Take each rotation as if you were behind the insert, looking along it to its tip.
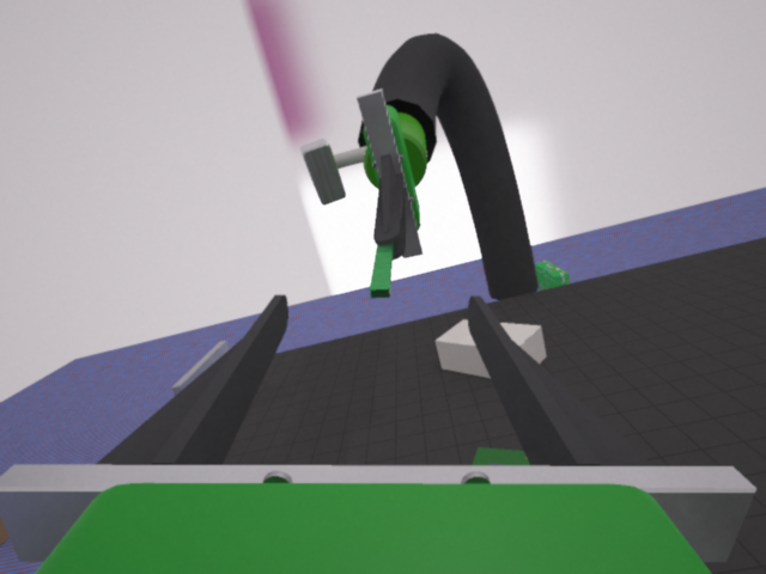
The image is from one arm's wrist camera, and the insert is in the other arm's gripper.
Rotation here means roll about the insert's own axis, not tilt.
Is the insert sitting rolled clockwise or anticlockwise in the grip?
anticlockwise
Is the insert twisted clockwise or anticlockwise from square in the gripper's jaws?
anticlockwise
